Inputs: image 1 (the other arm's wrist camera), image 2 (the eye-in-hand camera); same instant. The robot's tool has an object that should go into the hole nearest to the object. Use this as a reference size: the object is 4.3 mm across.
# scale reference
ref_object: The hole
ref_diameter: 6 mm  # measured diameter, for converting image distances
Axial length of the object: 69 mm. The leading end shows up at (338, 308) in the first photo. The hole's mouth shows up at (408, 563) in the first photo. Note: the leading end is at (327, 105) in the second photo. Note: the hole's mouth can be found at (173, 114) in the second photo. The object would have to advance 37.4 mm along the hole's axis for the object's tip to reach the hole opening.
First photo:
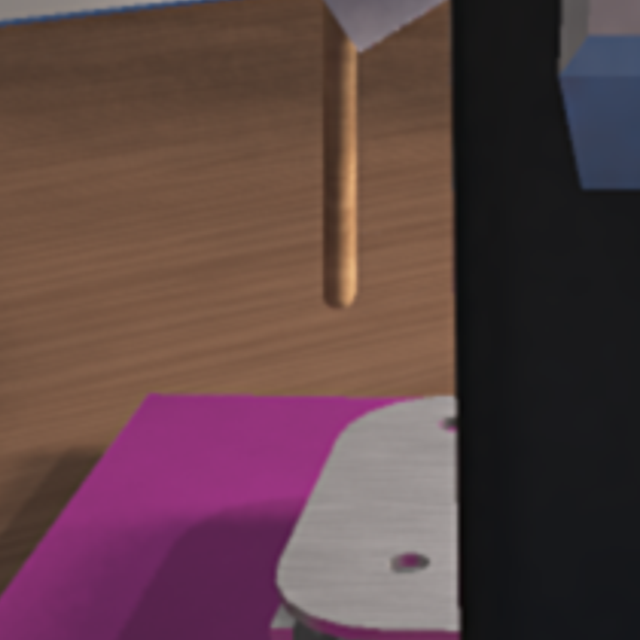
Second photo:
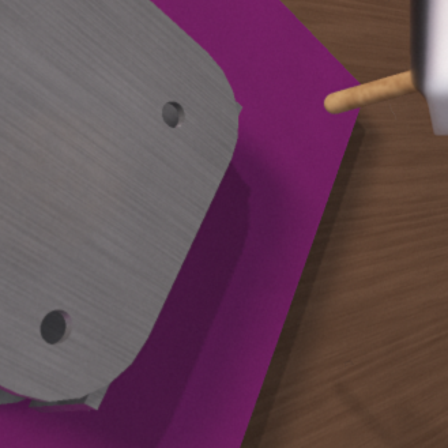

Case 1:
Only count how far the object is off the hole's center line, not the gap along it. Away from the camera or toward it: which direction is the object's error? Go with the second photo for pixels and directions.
Away from the camera.

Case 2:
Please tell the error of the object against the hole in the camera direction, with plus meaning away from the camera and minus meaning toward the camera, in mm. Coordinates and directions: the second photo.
+5.4 mm

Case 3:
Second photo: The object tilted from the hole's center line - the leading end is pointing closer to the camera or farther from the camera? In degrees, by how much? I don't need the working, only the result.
Farther, 2°

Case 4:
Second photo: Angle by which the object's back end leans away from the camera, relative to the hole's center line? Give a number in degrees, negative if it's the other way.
-2

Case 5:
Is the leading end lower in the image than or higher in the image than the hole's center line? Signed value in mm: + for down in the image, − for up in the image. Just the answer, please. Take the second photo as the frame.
7.3

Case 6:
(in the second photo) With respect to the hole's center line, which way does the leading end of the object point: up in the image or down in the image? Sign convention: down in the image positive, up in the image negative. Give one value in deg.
0
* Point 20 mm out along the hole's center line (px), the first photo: (405, 430)
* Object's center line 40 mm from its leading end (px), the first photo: (339, 23)
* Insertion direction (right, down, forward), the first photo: [-0.02, 0.98, 0.20]
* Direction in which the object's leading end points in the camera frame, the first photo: [-0.04, 0.98, 0.19]
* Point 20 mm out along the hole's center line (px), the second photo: (237, 94)
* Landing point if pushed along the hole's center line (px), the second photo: (202, 140)
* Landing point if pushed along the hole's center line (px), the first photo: (344, 560)

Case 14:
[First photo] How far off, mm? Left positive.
8.8 mm

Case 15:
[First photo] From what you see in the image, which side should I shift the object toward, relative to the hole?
The right

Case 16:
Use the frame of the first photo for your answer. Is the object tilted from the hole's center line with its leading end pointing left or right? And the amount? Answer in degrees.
Left, 1°
